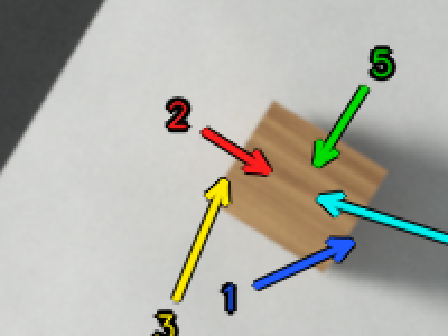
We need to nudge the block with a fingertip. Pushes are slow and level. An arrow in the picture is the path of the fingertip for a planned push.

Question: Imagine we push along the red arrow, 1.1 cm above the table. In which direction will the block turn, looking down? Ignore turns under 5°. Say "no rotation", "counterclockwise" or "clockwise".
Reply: no rotation
